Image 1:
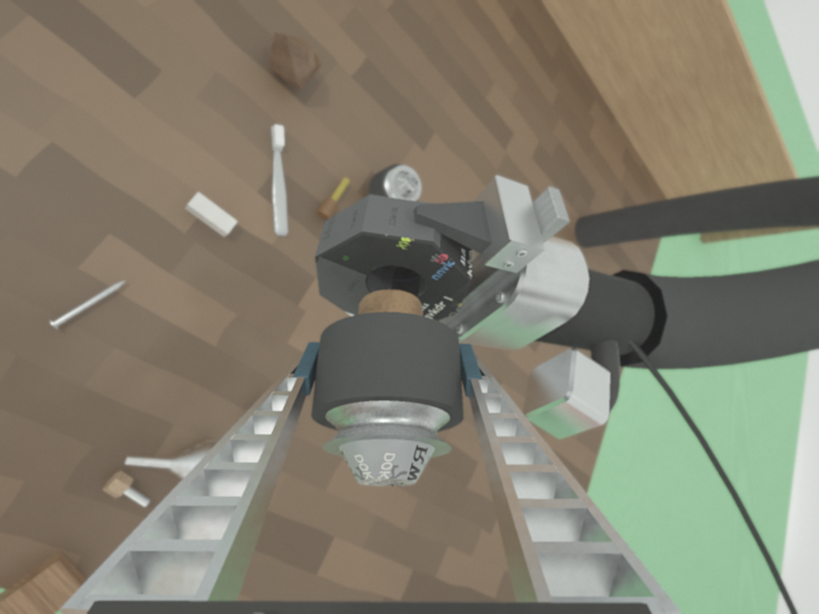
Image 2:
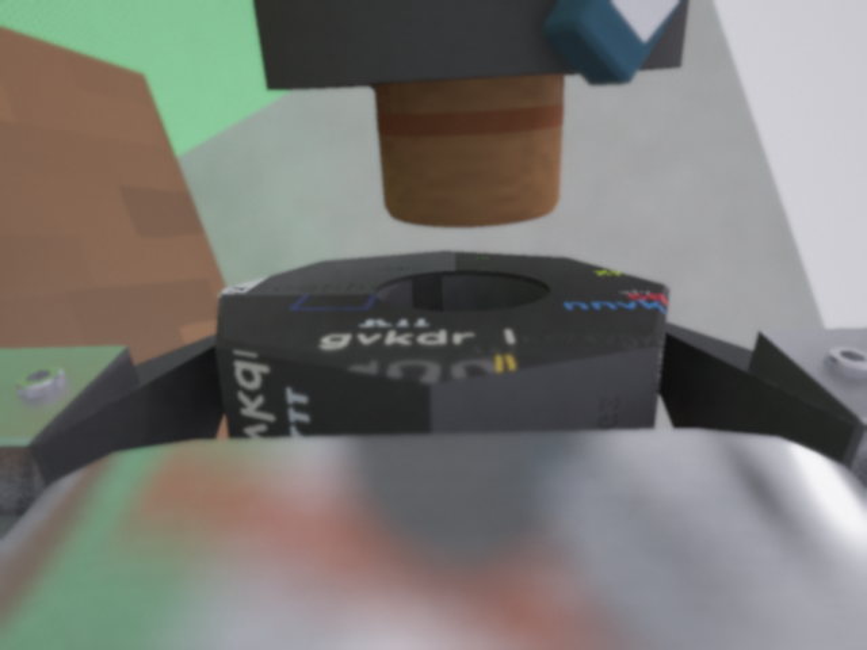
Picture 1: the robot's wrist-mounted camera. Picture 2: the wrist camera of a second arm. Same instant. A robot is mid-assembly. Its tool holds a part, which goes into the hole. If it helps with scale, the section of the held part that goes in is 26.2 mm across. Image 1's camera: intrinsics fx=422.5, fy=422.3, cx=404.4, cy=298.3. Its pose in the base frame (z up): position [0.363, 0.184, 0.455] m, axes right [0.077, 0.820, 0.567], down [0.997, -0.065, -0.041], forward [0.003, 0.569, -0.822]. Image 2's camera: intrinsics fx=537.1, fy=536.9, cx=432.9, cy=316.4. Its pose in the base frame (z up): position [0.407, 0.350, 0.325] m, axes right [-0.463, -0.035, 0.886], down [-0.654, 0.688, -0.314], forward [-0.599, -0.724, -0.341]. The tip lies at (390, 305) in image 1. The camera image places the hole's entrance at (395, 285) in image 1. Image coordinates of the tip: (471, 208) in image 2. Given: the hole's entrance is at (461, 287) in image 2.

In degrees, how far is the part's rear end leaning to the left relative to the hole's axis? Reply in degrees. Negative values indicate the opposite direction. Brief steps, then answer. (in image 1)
Tip at (390, 305)
50 mm back along its center line: (387, 427)
If it were straight, that would be at (374, 424)
The difference has a component of 13.8 px to the right
At about 2.84 px/mm, that's 13.8 / 2.84 = 4.9 mm
Its rear end leans asin(4.9 / 50) = 6° that way, so its tip points to the left
Answer: -6
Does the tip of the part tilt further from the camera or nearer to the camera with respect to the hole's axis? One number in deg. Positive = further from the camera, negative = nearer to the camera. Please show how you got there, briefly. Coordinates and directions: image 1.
If it were straight, the part would be seen about 57° from end-on
It's seen about 61° from end-on
Its rear end leans 61 - 57 = 4° further from the camera, so its tip points nearer to the camera
Answer: -4
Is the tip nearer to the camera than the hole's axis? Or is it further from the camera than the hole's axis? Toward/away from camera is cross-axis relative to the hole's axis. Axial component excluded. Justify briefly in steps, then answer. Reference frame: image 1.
Image 1: tip at (390, 305), hole at (395, 285)
Image 2: tip at (471, 208), hole at (461, 287)
Let g be the gap along the axis, d the offset away from image 1's camera, and s the offset to the right in image 1
s ≈ -1.0 mm
In image 1 it looks 8.5 mm out along the axis: 0.81 g + 0.59 d = 8.5
In image 2 it looks 1.5 mm across the axis (right is positive): -0.92 d + 0.39 s = 1.5
Solving: g = 12.0 mm, d = -2.1 mm
Answer: nearer
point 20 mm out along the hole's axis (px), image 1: (390, 324)
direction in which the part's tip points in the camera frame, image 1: [0.01, -0.86, 0.51]
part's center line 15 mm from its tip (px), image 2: (468, 102)
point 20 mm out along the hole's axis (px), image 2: (460, 153)
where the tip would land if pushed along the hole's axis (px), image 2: (471, 285)
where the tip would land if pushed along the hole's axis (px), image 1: (394, 282)
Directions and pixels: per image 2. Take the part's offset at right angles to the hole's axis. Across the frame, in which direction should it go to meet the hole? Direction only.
left
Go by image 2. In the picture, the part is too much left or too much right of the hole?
Too much right
